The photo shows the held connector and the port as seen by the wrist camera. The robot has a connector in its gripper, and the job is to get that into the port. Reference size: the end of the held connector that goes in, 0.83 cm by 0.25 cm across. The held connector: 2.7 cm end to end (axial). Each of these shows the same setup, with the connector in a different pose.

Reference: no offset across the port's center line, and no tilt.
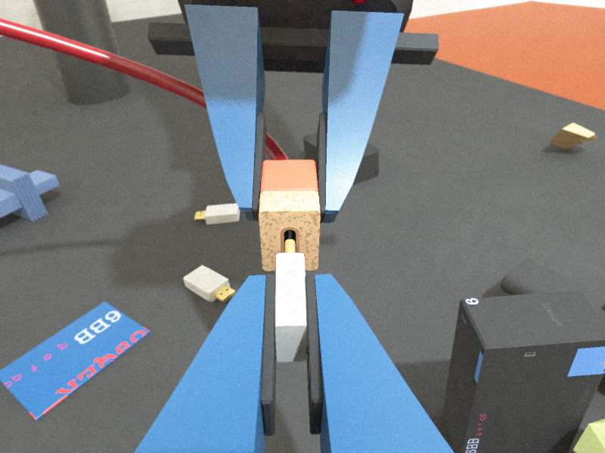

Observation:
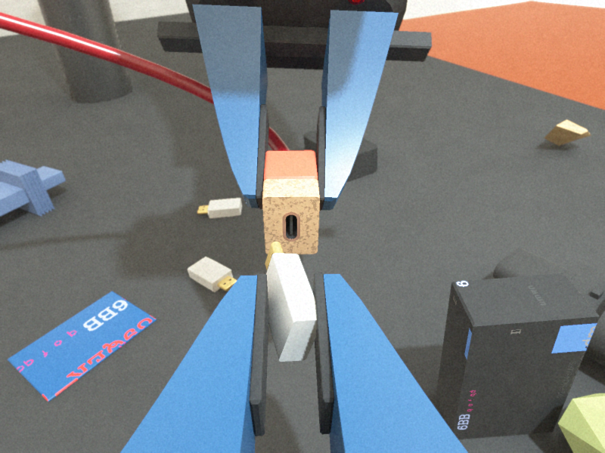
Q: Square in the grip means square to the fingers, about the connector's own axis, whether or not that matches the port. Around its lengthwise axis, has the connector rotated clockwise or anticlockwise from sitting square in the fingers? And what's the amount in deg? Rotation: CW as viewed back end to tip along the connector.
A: 16° clockwise
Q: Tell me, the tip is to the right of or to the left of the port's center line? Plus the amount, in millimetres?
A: 4.9 mm left
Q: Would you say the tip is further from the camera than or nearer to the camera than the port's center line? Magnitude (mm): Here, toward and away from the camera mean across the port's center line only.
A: 1.3 mm nearer
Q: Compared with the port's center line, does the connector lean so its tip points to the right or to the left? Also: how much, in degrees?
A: 13° left
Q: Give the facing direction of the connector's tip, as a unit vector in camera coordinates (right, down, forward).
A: [-0.26, -0.60, 0.76]

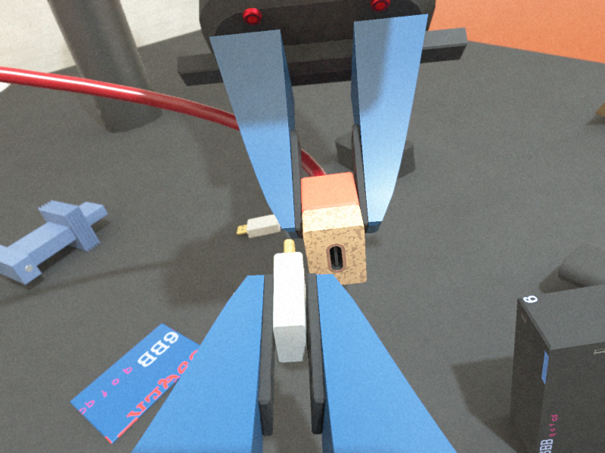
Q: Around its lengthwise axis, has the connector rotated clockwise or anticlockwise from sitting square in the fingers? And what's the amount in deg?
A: 4° anticlockwise
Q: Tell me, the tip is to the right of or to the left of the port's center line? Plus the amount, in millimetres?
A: 11.5 mm left
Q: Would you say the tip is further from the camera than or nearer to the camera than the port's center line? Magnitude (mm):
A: 4.0 mm nearer
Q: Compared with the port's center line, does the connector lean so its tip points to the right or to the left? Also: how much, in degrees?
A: 0°
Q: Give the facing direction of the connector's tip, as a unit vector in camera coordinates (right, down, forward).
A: [-0.03, -0.65, 0.76]

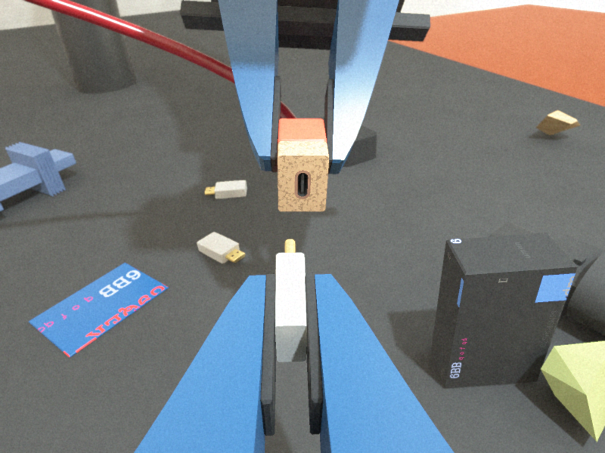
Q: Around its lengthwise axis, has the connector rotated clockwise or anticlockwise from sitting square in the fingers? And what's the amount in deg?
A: 0°
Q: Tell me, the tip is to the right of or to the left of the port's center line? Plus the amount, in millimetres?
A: 4.0 mm left
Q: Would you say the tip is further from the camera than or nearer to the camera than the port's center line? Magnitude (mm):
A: 0.8 mm nearer
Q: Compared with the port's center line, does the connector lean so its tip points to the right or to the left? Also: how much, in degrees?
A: 0°
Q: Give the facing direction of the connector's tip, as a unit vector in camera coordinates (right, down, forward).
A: [-0.03, -0.65, 0.76]

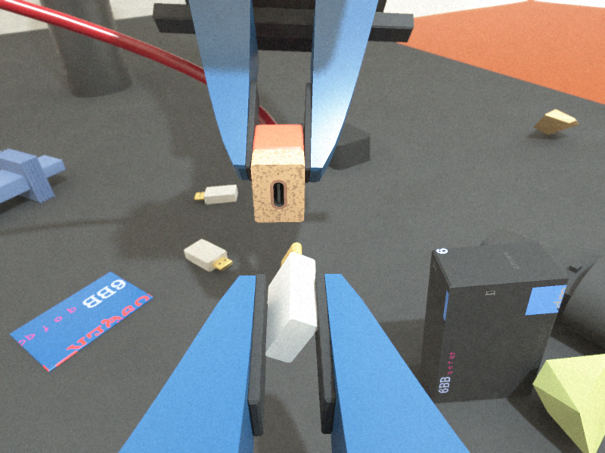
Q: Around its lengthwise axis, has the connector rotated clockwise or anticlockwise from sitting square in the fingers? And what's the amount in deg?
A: 27° clockwise
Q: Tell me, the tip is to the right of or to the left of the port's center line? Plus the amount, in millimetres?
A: 3.4 mm right
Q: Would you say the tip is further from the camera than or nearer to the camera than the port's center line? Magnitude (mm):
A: 1.5 mm further
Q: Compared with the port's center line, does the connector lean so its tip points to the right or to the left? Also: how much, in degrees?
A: 1° right
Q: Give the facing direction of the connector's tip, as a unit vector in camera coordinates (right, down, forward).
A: [-0.02, -0.59, 0.81]

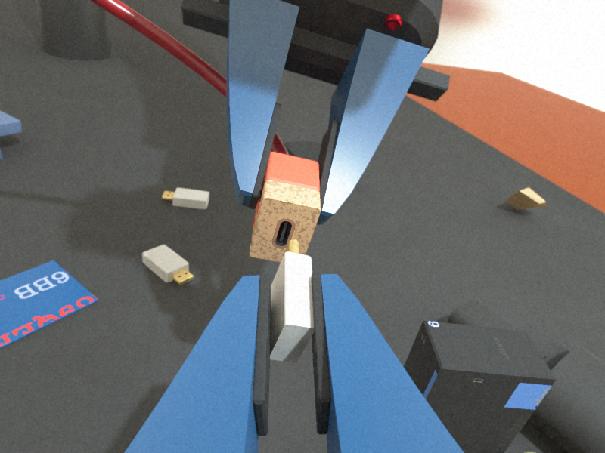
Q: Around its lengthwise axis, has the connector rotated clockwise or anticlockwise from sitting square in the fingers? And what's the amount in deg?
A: 17° clockwise
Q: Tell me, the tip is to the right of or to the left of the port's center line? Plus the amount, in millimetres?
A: 1.9 mm right
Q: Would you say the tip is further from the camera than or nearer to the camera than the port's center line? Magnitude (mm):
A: 0.4 mm nearer
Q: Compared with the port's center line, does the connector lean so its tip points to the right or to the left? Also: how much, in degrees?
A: 2° left
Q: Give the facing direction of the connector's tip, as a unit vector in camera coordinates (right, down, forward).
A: [-0.03, -0.65, 0.76]

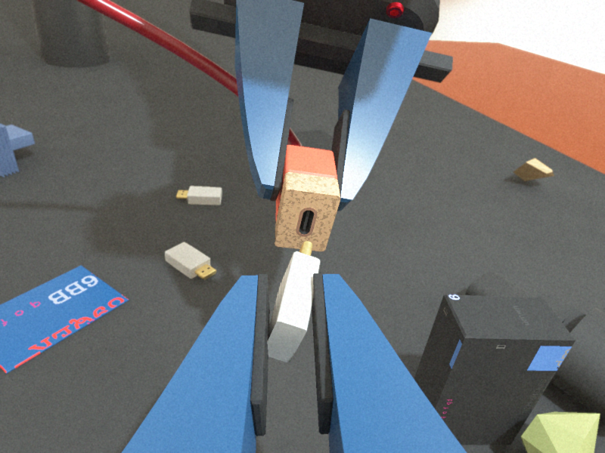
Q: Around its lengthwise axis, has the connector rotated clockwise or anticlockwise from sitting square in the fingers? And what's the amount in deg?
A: 17° clockwise
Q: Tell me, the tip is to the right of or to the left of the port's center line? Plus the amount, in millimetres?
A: 1.0 mm left
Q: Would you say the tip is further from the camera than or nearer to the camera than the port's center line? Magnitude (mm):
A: 1.7 mm nearer
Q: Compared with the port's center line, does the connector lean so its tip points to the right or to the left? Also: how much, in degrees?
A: 11° right
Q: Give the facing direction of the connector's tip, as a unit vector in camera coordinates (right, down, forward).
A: [0.15, -0.62, 0.77]

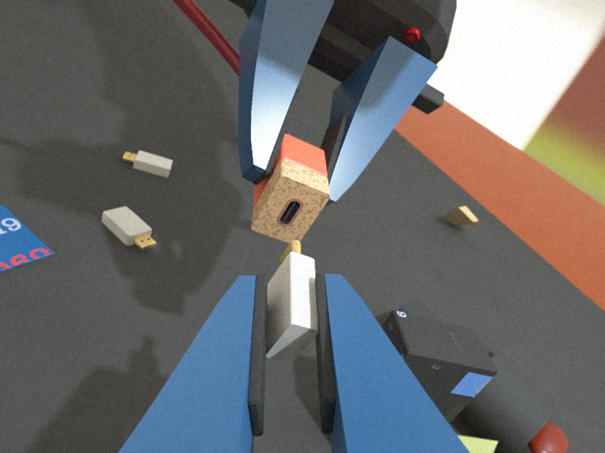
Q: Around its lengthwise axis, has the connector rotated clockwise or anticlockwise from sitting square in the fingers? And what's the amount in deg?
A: 27° clockwise
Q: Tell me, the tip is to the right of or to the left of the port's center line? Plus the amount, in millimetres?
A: 0.0 mm
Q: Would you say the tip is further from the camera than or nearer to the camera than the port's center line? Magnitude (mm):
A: 0.1 mm further
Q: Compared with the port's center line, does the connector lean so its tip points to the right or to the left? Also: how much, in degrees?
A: 0°
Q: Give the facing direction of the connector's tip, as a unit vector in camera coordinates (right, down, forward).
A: [-0.03, -0.65, 0.76]
